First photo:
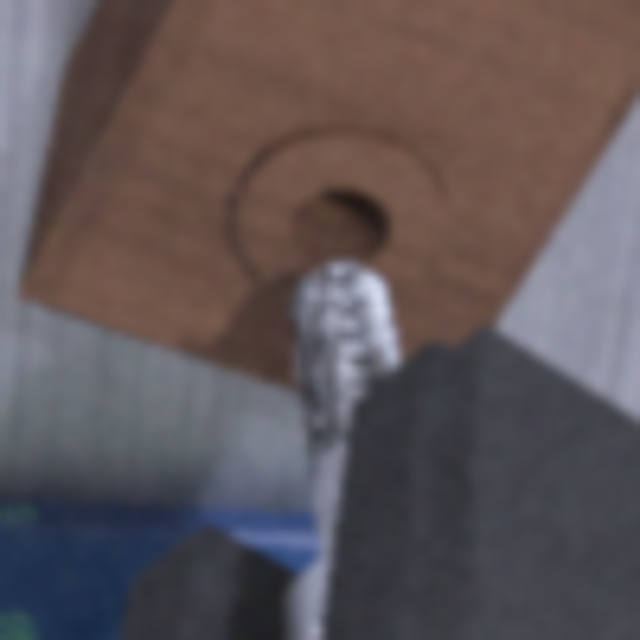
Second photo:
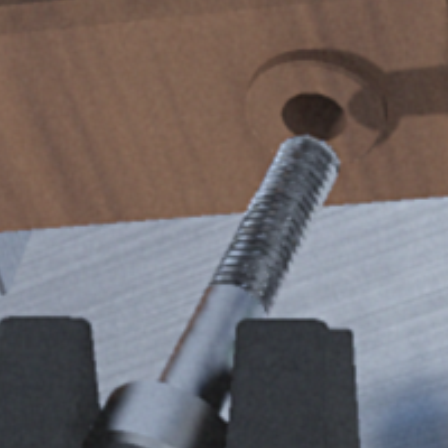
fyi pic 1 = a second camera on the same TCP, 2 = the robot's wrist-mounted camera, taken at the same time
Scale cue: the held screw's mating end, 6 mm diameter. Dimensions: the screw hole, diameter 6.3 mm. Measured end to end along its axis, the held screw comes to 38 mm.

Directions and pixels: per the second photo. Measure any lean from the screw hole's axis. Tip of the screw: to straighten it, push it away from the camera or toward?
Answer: Away

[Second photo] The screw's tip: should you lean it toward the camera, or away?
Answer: away

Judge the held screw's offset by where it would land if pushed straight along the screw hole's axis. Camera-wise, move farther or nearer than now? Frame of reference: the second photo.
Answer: Farther

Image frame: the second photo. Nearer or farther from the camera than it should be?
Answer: nearer
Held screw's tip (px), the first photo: x=339, y=303
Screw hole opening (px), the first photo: x=341, y=227
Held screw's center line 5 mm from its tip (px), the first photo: x=345, y=345
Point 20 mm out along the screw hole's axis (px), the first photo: x=329, y=444
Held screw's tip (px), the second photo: x=310, y=157
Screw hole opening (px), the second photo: x=314, y=117
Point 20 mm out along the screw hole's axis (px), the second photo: x=277, y=271
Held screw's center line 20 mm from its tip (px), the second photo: x=230, y=315
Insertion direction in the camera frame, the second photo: [0.11, -0.59, 0.80]
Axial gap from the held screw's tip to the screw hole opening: 0.0062 m
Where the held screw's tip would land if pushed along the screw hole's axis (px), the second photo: x=321, y=112
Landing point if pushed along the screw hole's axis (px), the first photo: x=342, y=239

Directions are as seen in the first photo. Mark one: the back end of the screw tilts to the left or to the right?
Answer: right
